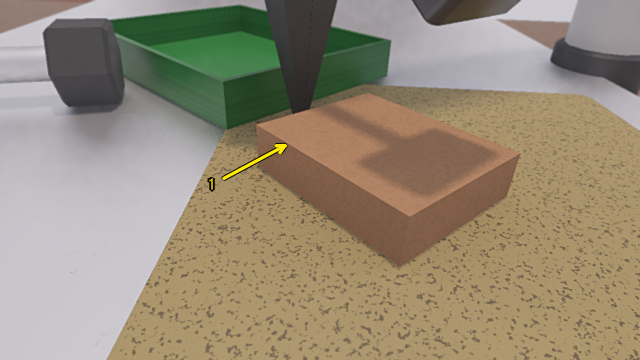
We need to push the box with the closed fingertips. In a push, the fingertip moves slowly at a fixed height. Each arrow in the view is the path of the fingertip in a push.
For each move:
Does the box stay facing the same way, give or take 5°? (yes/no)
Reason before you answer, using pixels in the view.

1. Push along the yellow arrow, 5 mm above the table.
Center of mass: (380, 159)
Path: (223, 178) to (285, 145)
Looking along the push, its line passes 58 mm left of the center of mass.
Pushing on the left turns it clockwise.
Answer: no
